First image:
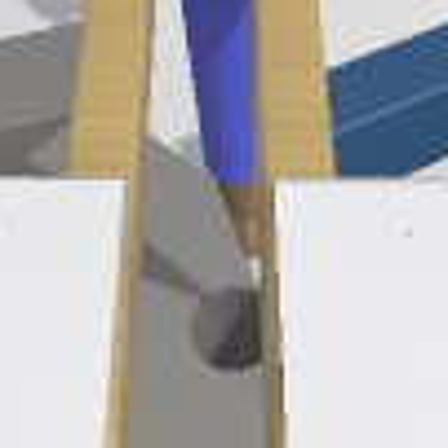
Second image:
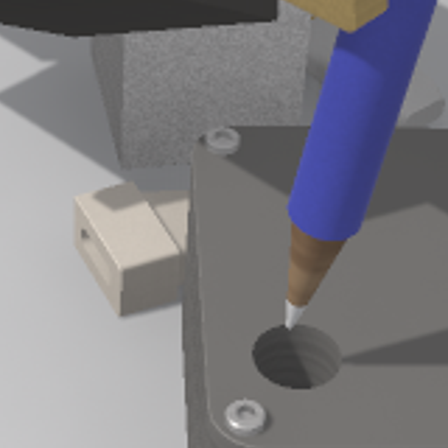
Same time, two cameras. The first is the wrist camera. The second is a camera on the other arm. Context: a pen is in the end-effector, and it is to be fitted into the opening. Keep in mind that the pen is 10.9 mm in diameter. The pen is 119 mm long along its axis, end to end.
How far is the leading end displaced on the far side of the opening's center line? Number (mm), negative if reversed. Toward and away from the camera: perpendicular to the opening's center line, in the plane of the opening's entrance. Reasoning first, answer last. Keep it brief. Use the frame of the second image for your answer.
The second image: leading end at x=289, y=325, opening at x=297, y=356
The first image: leading end at x=256, y=279, opening at x=234, y=327
Let g be the gap along the axis, d the offset away from the second image's camera, and s the offset to the right in the second image
s ≈ -1.7 mm
In the second image it looks 4.4 mm out along the axis: 0.69 g + 0.72 d = 4.4
In the first image it looks 6.2 mm out along the axis: 0.56 g - 0.48 d + 0.68 s = 6.2
Solving: g = 10.1 mm, d = -3.6 mm
Answer: -3.6
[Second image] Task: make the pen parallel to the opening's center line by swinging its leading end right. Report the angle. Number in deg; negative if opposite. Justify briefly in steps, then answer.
Leading end at x=289, y=325
50 mm back along its center line: x=368, y=75
If it were straight, that would be at x=322, y=61
The difference has a component of 47.9 px right
At about 7.61 px/mm, that's 47.9 / 7.61 = 6.3 mm
Its upper end leans asin(6.3 / 50) = 7° that way, so its leading end points left
Answer: 7
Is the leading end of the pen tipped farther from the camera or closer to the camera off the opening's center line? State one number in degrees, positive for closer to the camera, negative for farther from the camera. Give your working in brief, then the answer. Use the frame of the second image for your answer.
If it were straight, the pen would be seen about 45° from end-on
It's seen about 44° from end-on
Its upper end leans 45 - 44 = 1° closer to the camera, so its leading end points farther from the camera
Answer: -1
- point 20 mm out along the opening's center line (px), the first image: x=228, y=243
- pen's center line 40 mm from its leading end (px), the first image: x=228, y=70
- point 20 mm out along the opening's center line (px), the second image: x=309, y=264
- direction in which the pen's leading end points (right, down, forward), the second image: [-0.19, 0.67, 0.71]
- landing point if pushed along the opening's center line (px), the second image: x=284, y=371
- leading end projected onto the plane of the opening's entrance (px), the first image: x=258, y=321
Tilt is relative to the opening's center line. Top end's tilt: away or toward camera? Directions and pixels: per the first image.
away
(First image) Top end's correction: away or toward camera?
toward
